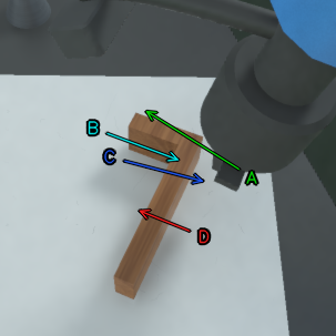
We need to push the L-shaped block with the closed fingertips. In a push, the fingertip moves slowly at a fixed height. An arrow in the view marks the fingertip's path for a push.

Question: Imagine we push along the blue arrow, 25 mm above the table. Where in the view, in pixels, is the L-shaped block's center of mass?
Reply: (159, 193)

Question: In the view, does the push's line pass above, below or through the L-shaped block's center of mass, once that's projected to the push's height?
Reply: Above it

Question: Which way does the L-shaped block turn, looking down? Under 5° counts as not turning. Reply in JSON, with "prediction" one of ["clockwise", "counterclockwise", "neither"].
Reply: {"prediction": "clockwise"}
